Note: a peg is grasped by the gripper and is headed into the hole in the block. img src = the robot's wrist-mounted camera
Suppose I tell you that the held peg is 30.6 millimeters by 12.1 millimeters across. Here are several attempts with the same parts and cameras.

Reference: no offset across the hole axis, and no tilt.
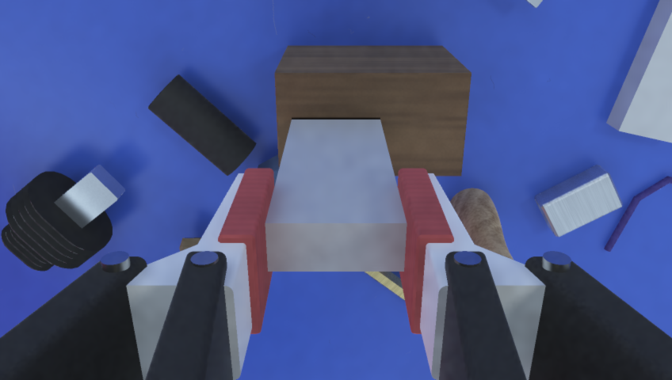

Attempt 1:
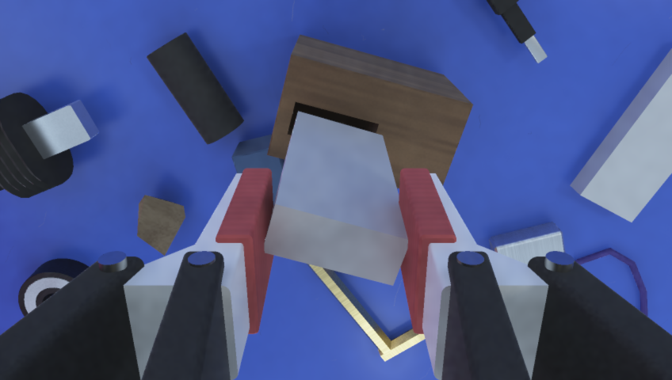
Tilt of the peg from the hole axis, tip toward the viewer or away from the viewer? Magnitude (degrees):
0°

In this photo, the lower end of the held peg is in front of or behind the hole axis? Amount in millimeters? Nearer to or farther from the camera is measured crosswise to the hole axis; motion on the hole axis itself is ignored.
1.9 mm behind

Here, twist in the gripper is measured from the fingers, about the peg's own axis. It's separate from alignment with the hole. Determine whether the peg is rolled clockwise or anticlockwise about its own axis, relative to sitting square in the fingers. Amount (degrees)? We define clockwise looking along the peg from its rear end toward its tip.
17° clockwise

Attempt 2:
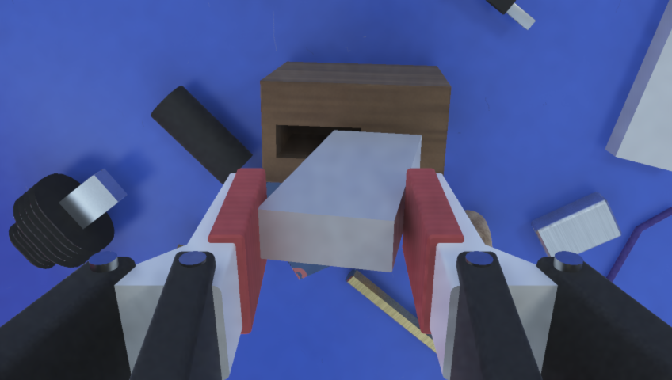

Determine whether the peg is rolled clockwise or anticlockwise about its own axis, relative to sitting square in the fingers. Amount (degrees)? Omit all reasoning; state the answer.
0°

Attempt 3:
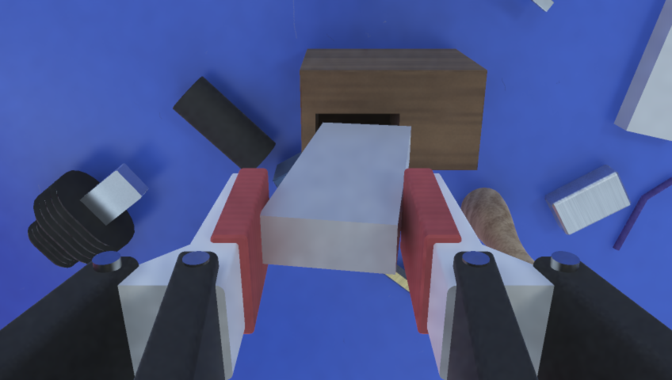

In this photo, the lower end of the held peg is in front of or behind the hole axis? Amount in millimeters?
1.3 mm behind

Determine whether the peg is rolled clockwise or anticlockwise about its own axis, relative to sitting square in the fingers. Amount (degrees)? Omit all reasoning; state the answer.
0°

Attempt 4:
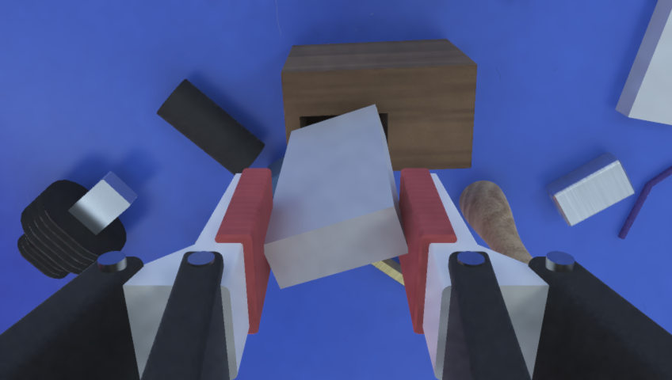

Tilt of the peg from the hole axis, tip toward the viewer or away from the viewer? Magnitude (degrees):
1° toward

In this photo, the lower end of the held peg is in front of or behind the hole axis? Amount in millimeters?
0.2 mm in front

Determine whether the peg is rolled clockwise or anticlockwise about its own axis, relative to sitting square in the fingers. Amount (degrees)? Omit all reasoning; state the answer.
19° anticlockwise

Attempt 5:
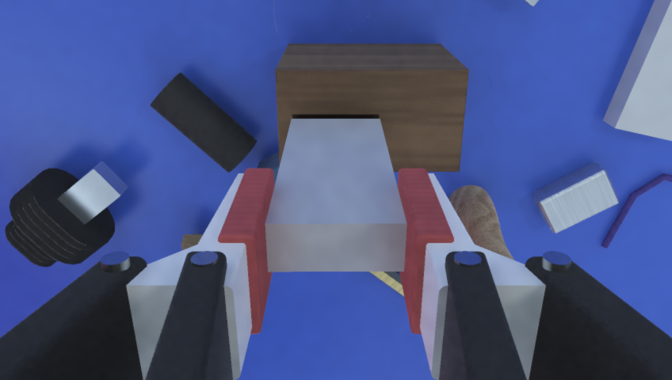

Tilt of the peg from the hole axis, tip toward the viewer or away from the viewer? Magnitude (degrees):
0°

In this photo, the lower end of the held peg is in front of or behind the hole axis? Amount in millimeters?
0.0 mm

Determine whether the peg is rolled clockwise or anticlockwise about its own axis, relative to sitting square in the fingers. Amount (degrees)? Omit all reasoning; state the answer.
0°
